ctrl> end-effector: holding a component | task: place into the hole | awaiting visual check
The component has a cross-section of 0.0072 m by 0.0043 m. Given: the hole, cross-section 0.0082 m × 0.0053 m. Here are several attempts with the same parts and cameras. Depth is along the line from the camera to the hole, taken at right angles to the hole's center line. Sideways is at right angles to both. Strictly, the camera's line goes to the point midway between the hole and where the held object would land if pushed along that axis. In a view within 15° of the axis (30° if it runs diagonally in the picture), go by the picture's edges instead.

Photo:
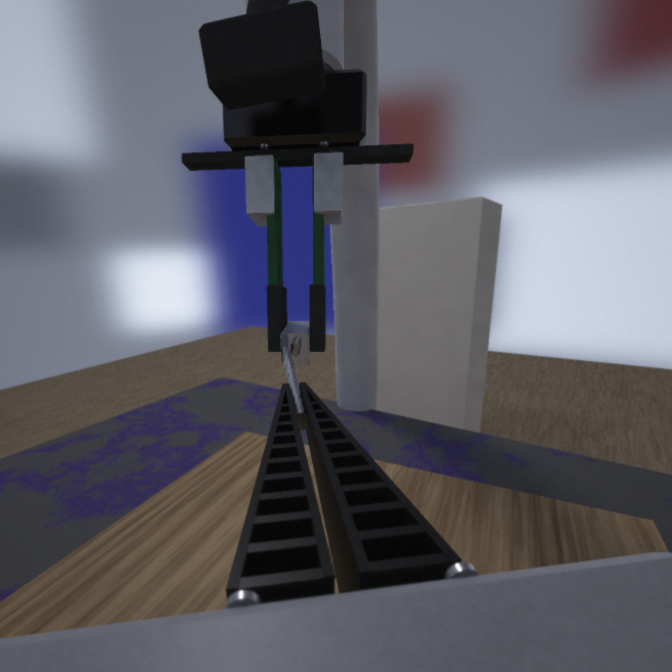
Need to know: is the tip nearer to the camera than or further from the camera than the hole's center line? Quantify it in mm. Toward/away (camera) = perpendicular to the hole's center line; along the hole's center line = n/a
0.3 mm nearer
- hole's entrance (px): (294,349)
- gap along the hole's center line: 12.1 mm

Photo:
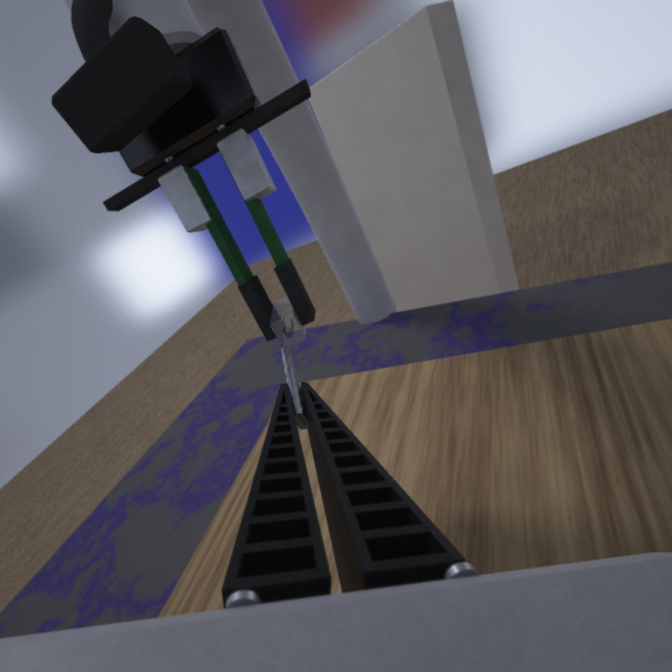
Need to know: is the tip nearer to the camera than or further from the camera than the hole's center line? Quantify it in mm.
2.9 mm nearer
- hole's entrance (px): (288,332)
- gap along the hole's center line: 30.3 mm

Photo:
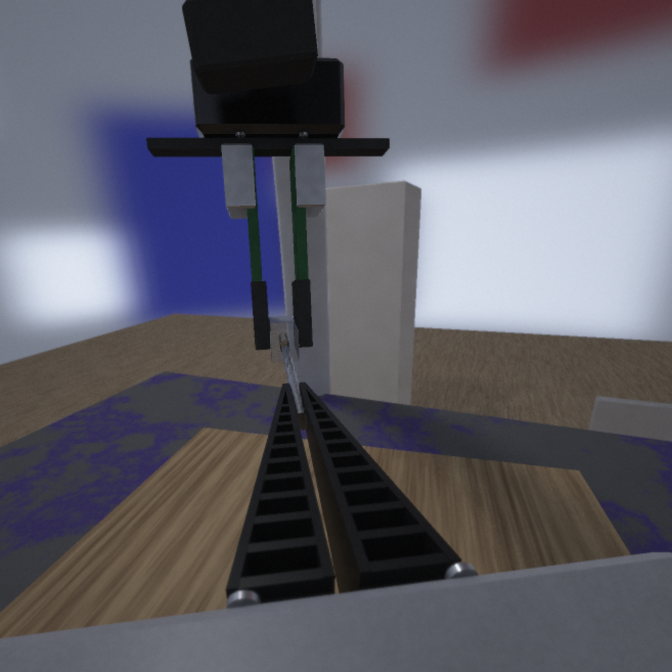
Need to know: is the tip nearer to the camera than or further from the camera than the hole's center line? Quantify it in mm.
0.0 mm
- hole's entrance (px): (284,346)
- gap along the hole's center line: 10.1 mm

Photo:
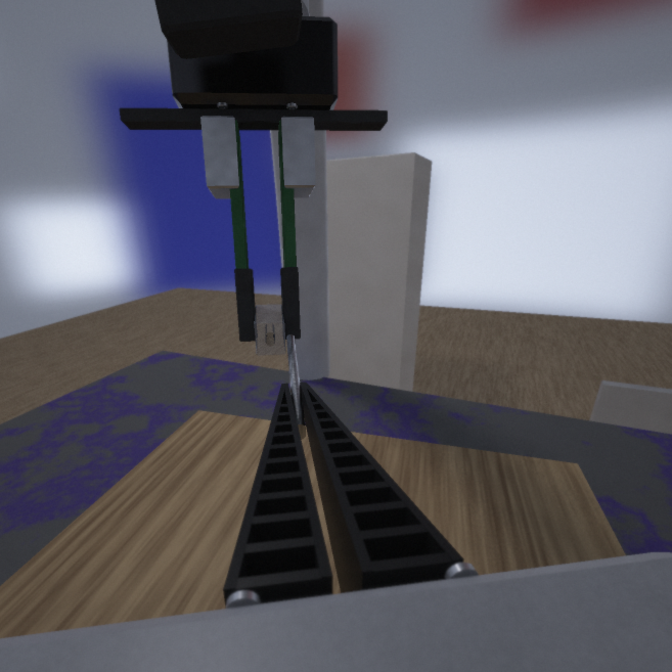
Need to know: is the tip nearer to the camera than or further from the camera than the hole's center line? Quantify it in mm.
1.2 mm further
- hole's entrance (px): (270,339)
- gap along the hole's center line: 2.1 mm

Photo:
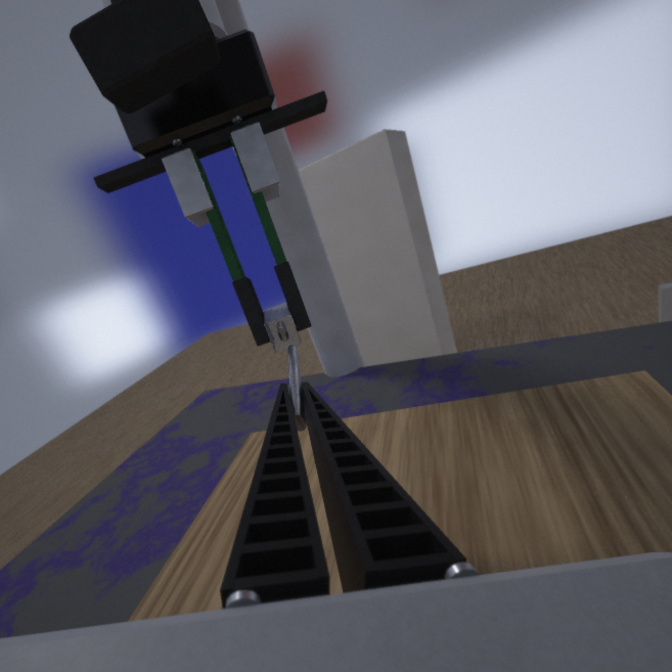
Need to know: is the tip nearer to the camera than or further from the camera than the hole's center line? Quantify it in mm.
6.9 mm further
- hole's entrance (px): (283,334)
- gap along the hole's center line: 10.6 mm

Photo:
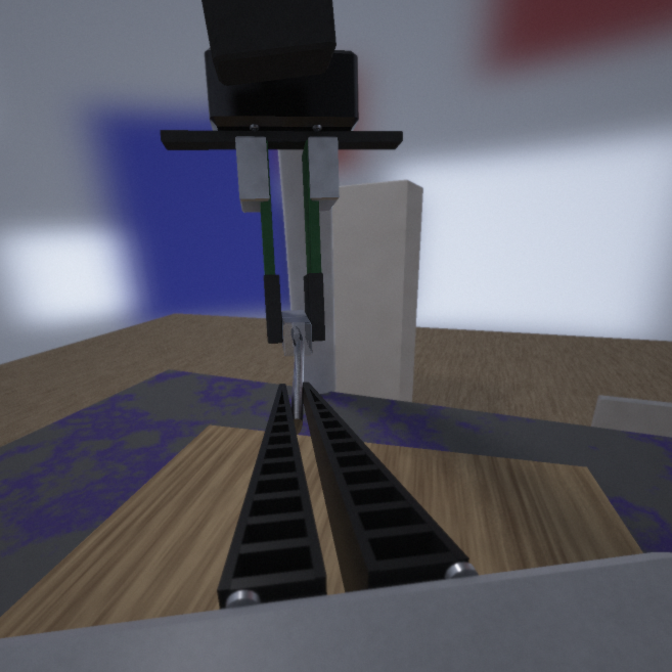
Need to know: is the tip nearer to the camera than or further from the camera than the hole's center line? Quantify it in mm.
0.1 mm further
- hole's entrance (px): (298,340)
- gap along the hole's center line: 10.6 mm

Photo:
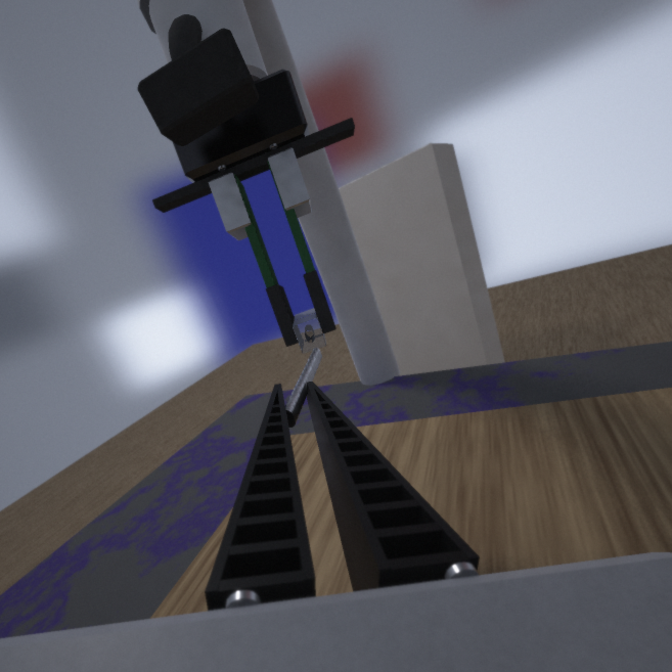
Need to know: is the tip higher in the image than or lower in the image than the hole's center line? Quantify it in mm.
2.1 mm lower
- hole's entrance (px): (309,336)
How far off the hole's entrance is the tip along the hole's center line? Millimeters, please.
Hard to tell from nearly end-on: roughly 13 to 37 mm. A look from the side would settle it.

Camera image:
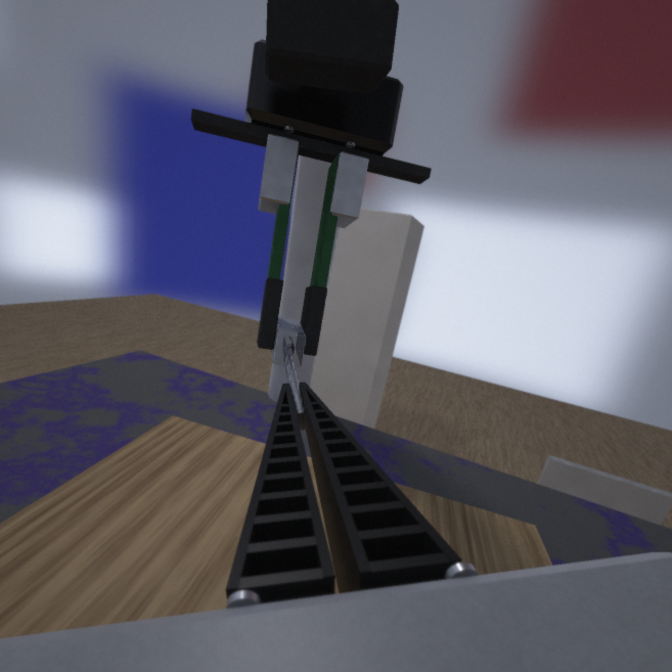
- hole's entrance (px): (289,350)
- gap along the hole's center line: 2.7 mm
